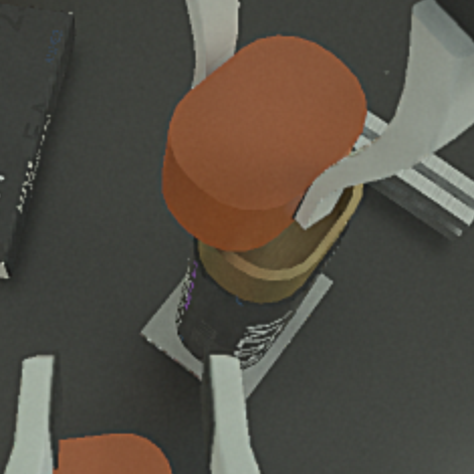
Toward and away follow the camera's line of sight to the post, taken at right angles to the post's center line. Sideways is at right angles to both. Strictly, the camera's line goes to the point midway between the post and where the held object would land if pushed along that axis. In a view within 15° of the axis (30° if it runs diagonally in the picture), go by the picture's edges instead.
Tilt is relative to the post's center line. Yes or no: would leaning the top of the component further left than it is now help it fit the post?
yes
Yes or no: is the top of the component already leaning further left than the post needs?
no
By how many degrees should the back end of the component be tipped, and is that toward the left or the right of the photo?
1.7°, toward the left.
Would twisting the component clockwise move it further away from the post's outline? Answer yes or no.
Yes
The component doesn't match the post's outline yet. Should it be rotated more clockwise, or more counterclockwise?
It should be rotated more counterclockwise.
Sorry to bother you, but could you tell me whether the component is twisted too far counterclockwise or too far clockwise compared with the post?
Clockwise
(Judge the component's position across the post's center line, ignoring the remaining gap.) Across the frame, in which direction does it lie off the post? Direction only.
left
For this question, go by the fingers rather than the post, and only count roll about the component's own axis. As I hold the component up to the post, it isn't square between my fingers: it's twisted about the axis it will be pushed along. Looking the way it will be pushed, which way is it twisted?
Counterclockwise
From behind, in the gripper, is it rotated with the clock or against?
against
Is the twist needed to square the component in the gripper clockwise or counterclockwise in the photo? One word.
clockwise
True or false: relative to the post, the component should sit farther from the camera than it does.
False
